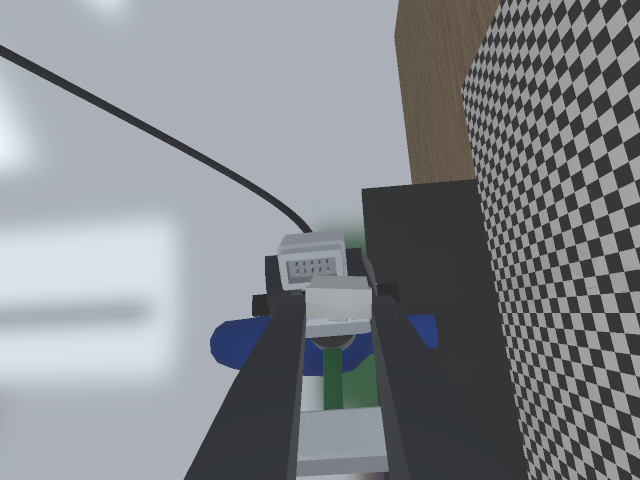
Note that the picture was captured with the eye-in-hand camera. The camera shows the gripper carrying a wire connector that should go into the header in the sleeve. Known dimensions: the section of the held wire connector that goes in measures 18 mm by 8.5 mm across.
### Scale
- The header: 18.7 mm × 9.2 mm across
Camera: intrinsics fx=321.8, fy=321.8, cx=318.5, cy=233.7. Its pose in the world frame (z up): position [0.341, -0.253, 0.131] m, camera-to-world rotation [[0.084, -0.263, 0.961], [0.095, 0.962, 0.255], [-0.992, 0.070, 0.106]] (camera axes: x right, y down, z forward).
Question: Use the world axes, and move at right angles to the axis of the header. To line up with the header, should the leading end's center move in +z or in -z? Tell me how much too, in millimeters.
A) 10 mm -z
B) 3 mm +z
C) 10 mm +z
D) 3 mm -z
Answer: C

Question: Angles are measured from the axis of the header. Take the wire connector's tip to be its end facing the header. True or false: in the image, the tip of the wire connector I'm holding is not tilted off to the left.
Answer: True

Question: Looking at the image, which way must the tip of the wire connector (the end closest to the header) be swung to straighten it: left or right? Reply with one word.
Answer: left

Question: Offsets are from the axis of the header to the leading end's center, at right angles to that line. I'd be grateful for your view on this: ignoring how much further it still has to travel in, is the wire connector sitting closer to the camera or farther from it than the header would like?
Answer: farther

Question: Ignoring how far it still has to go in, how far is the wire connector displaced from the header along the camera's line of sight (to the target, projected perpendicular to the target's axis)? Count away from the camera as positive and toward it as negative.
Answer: +1 mm

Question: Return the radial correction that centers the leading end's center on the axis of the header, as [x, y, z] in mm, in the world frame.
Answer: [-0.6, -2.3, 9.9]

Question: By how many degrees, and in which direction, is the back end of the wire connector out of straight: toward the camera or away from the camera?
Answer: 7°, toward the camera

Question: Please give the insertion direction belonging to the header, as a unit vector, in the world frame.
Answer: [1.00, 0.00, 0.06]

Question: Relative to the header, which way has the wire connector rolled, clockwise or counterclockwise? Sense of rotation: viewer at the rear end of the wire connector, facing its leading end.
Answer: clockwise

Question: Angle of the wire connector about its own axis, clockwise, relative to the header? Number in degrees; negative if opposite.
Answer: 6
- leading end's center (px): (339, 287)
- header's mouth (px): (311, 270)
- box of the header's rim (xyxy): [285, 256, 337, 284]
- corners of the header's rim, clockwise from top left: (285, 261), (335, 256), (337, 279), (288, 284)
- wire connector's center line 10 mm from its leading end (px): (338, 297)
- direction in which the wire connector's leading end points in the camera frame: [0.08, -0.14, 0.99]
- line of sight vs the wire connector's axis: 18 deg
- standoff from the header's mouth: 12 mm
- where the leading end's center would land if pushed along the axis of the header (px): (338, 274)
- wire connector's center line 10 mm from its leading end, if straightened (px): (340, 301)
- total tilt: 7 deg
